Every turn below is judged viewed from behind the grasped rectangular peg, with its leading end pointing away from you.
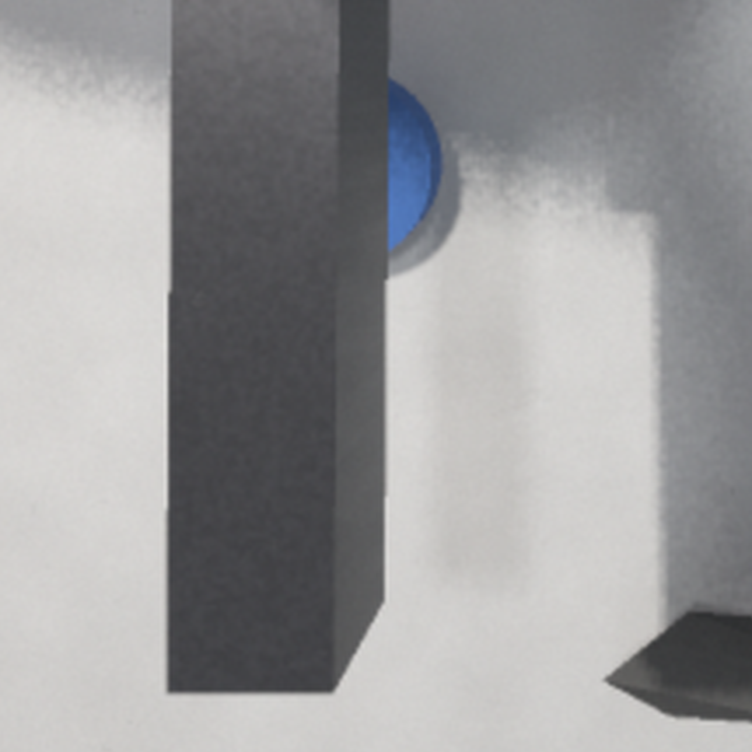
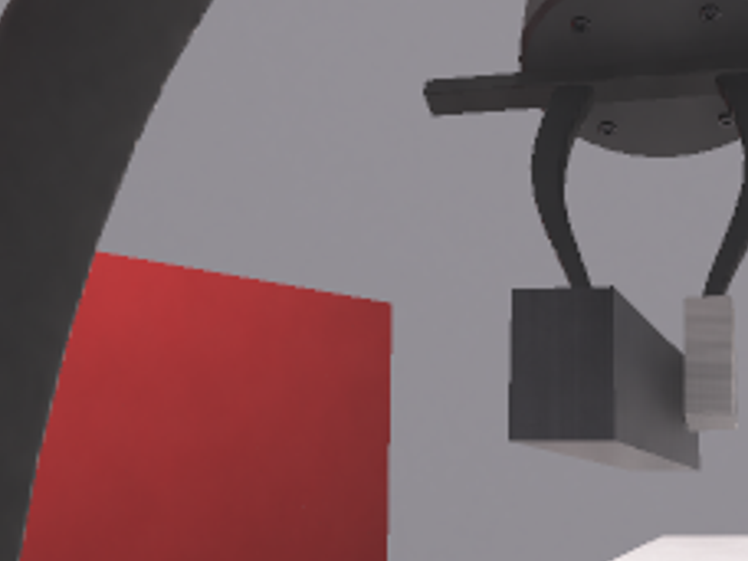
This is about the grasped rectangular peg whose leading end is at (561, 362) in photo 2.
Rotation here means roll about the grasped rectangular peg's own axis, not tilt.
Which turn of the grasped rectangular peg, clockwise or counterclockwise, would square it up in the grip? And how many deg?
1 degree clockwise
